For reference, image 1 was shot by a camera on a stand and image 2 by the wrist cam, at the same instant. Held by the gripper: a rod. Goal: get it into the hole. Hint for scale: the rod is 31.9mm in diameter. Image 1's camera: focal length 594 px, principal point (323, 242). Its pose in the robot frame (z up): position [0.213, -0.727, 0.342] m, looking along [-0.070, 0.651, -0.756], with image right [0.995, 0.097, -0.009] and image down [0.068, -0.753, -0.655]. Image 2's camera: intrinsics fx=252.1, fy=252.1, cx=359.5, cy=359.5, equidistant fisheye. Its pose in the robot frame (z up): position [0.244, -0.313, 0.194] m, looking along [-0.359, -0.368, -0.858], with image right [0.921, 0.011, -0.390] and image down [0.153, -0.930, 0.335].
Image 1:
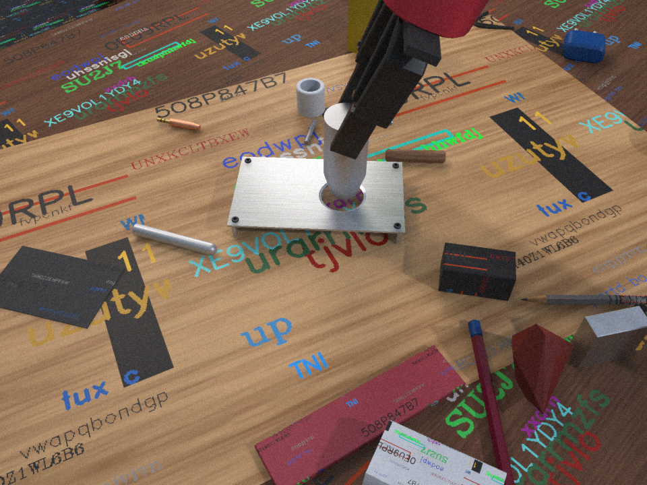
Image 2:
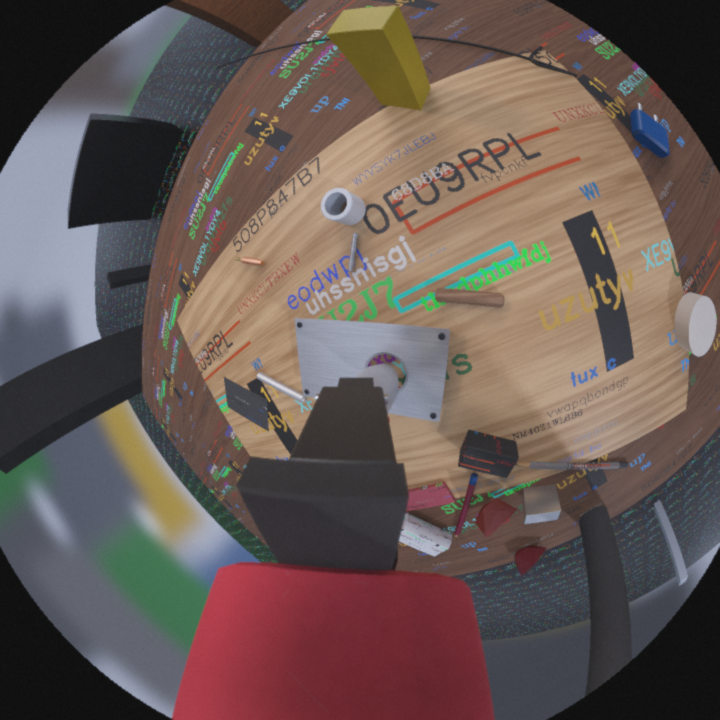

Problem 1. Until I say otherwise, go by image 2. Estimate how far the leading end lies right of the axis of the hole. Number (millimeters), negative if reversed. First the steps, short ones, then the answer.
Leading end at (384, 376), hole at (385, 374)
Gap along the axis ≈ 5.0 mm
Pushed straight in, it lands at (386, 373)
Its miss has a component of 1.2 px right
Scale that way ≈ 1.21 px/mm
Offset = 1.2 / 1.21 = 1.0 mm
Answer: 1.0
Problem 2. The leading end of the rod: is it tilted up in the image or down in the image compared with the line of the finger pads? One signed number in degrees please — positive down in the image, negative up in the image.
0
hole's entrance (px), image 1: (342, 195)
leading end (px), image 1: (343, 190)
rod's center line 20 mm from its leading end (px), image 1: (344, 170)
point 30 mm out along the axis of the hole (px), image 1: (343, 166)
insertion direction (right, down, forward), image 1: [0.01, 0.65, 0.76]
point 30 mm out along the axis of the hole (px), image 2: (372, 390)
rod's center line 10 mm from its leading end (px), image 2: (381, 381)
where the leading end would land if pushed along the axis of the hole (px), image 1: (343, 194)
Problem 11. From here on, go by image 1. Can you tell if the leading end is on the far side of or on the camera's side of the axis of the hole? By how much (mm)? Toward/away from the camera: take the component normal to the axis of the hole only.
0.4 mm to the far side
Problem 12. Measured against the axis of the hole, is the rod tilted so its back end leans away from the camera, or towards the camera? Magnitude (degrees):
0 degrees
